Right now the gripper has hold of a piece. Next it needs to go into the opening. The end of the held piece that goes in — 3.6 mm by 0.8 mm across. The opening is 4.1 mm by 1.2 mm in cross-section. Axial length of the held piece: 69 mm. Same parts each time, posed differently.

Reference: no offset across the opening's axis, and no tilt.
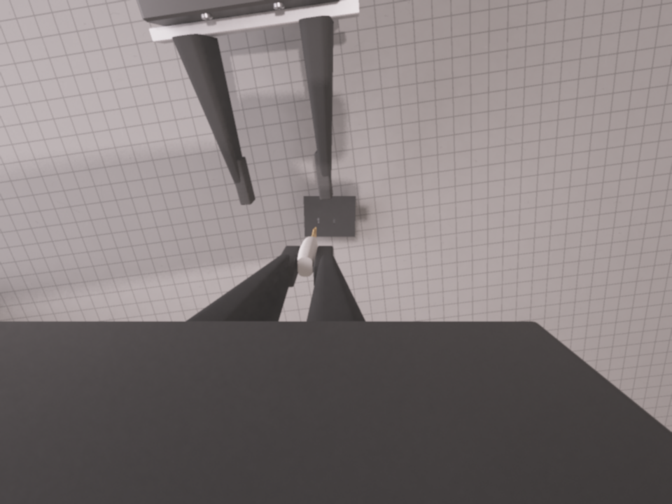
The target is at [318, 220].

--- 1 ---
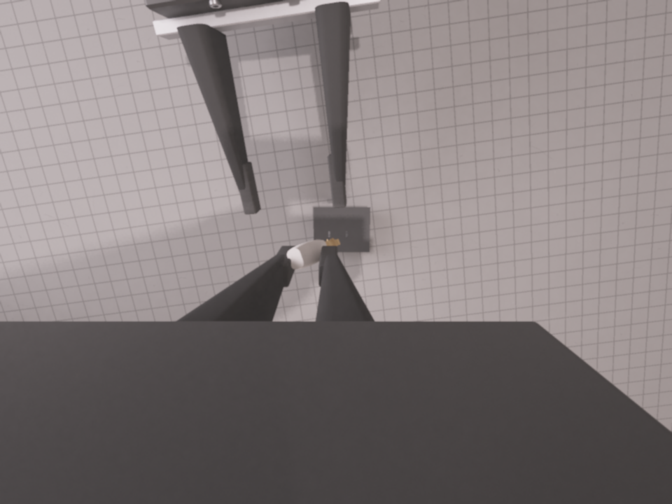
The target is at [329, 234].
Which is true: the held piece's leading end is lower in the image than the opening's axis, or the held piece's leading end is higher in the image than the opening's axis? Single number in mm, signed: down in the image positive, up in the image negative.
3.4

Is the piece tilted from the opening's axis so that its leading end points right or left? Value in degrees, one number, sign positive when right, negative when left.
16

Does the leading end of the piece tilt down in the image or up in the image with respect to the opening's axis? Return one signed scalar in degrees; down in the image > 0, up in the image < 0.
3

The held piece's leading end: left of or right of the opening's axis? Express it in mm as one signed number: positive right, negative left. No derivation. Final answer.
6.3

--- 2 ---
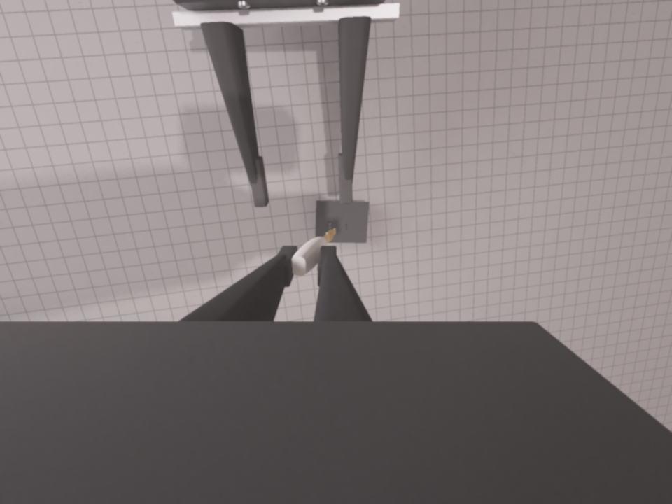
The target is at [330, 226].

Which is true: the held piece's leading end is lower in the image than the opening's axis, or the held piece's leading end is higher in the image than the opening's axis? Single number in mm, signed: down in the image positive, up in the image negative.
-1.2

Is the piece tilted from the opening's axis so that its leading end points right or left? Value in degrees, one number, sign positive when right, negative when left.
19

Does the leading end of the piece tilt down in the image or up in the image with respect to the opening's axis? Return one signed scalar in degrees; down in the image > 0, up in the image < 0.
-2

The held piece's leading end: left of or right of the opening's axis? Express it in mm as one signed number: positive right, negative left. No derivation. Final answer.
0.7
